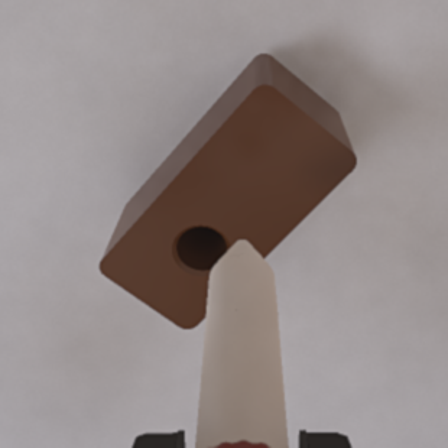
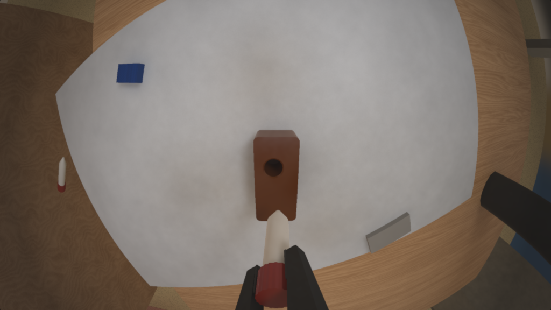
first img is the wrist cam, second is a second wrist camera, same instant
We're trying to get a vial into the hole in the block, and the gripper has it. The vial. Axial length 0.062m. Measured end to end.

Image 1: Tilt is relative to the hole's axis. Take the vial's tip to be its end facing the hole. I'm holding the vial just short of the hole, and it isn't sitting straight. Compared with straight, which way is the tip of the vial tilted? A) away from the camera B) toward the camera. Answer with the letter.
B

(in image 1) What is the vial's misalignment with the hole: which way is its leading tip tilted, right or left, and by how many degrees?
Left, 2 degrees

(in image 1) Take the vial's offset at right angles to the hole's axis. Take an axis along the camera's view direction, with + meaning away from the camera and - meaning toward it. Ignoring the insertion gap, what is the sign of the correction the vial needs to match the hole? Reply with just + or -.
+

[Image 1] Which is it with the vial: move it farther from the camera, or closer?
Move it farther from the camera, 18 mm.

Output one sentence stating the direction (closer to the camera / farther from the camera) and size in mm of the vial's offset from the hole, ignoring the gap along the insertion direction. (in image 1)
The vial is 18 mm closer to the camera.

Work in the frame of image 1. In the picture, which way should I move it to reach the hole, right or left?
left

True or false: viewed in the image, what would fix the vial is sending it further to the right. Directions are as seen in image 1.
False
